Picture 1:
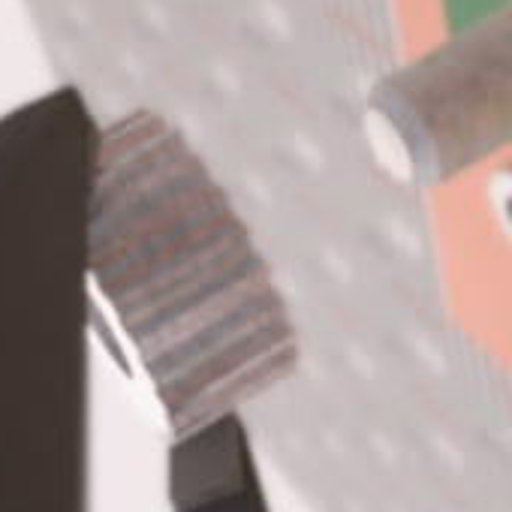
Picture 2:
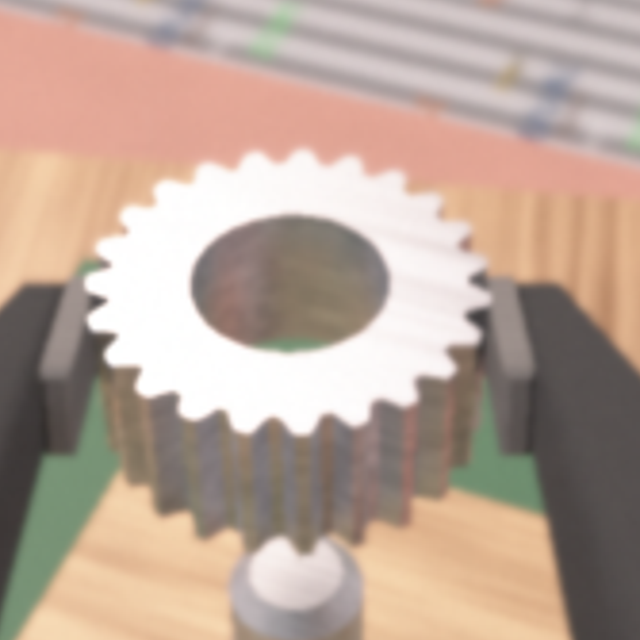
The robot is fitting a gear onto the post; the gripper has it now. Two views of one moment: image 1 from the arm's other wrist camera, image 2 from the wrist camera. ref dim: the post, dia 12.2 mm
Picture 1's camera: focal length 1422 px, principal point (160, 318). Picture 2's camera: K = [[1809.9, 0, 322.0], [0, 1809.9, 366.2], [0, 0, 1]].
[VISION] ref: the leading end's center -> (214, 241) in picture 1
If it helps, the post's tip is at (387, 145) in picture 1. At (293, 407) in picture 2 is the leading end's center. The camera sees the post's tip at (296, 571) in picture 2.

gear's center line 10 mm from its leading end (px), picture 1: (128, 292)
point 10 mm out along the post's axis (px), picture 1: (304, 194)
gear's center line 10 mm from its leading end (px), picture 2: (290, 320)
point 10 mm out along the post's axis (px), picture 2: (294, 500)
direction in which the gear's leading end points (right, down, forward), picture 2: [0.01, 0.68, 0.73]
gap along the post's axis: 20.1 mm
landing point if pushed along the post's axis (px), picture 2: (296, 557)
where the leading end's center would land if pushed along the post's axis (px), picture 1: (380, 143)
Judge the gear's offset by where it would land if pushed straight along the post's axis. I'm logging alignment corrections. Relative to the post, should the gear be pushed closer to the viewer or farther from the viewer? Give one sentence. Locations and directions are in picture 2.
It should be pushed closer to the viewer.
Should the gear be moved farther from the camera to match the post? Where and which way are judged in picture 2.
No
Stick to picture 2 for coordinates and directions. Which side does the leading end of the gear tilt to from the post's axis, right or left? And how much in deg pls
0°
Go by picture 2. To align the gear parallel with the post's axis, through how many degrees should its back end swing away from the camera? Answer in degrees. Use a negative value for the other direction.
0
